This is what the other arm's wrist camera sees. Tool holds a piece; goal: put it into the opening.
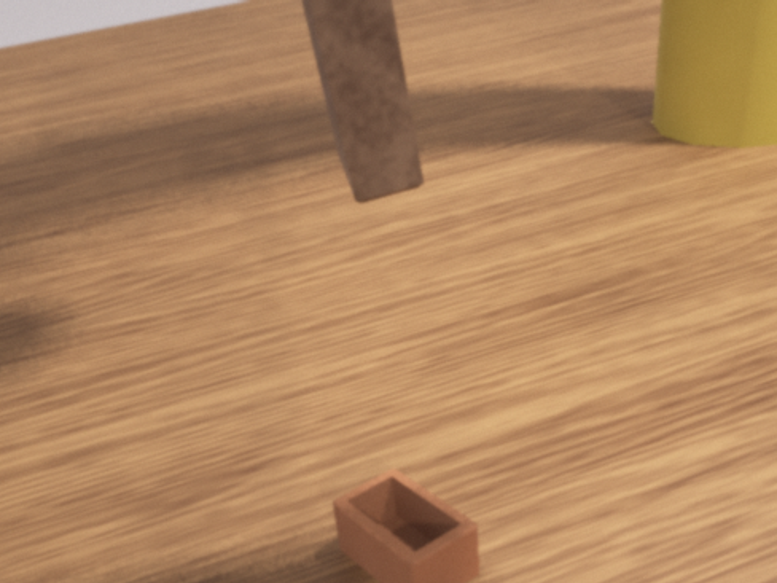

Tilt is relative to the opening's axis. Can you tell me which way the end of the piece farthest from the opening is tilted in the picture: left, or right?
Left
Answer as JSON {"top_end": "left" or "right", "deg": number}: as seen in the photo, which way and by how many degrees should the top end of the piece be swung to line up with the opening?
{"top_end": "right", "deg": 5.9}
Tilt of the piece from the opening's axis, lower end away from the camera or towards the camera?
Away
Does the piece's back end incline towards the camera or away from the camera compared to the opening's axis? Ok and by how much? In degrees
4.6 degrees towards
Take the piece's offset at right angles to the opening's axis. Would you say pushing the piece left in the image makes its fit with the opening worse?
No
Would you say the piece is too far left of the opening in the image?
No
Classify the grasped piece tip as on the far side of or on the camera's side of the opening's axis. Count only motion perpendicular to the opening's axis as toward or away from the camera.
Camera's side
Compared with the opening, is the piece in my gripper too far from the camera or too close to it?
It's too close to the camera.
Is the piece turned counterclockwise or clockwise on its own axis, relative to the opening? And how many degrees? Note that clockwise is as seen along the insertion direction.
28.7 degrees clockwise
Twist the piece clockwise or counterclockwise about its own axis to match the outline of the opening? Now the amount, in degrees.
28.7 degrees counterclockwise
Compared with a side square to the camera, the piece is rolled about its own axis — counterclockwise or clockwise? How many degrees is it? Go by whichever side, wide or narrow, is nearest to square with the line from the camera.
5.0 degrees counterclockwise
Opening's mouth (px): x=402, y=512
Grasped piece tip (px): x=379, y=172
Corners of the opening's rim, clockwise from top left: x=346, y=500, x=391, y=476, x=461, y=523, x=414, y=552
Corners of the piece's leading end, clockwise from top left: x=344, y=157, x=395, y=143, x=418, y=188, x=361, y=203
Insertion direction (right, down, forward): [0.11, 0.80, 0.59]
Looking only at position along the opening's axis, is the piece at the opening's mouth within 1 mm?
No
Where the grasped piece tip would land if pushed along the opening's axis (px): x=413, y=514
